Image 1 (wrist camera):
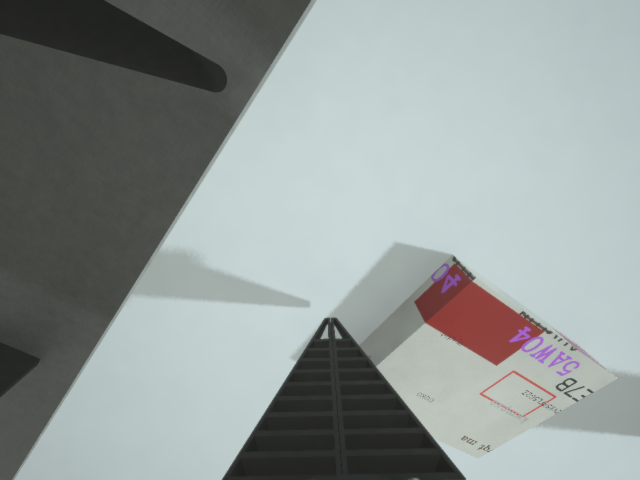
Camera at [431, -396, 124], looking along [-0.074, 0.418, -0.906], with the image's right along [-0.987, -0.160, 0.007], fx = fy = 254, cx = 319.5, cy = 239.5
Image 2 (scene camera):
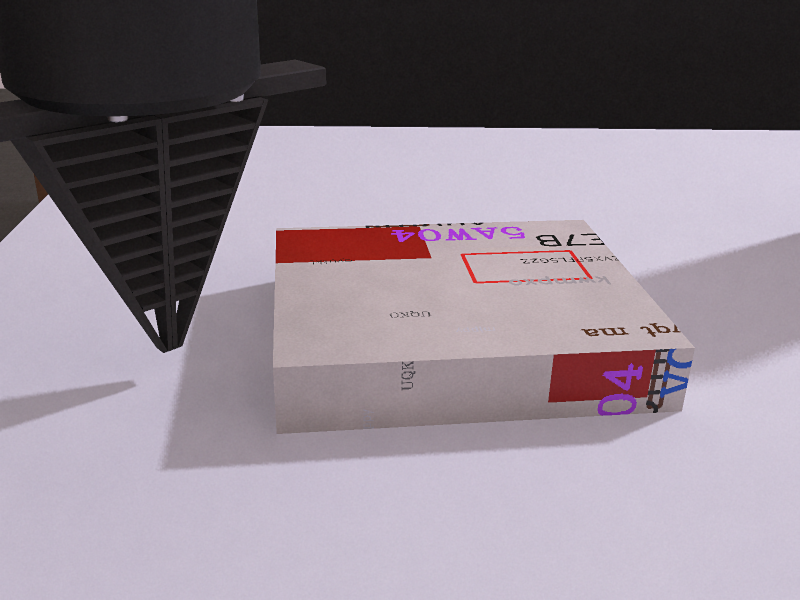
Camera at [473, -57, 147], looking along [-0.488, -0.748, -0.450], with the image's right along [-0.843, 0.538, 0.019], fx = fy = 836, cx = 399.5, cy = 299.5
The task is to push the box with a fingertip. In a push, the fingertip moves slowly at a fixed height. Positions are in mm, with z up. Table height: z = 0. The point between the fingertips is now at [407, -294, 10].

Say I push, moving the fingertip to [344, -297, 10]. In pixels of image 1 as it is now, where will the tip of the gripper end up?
[437, 329]

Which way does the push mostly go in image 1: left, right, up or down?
right

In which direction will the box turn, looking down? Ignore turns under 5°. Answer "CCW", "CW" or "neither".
CW

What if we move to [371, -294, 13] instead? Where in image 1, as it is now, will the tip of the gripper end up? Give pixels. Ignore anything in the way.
[392, 330]

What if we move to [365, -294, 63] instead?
[439, 426]
